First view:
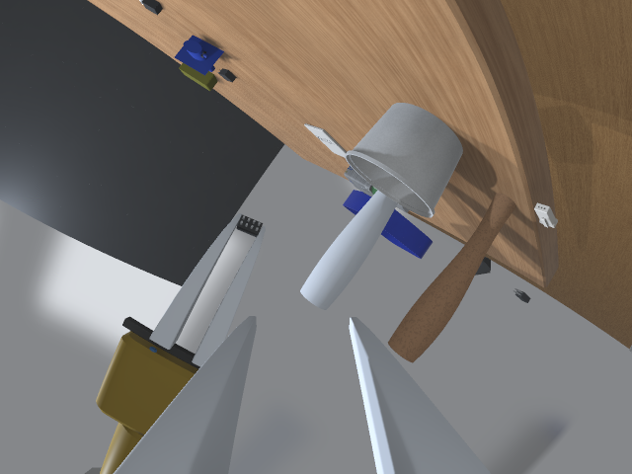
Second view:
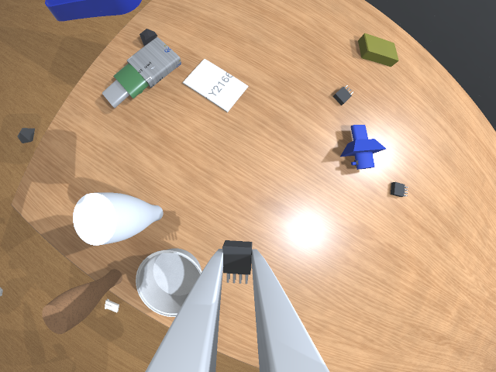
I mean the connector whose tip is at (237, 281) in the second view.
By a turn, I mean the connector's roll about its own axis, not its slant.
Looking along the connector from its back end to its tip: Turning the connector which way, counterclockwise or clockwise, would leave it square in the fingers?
counterclockwise
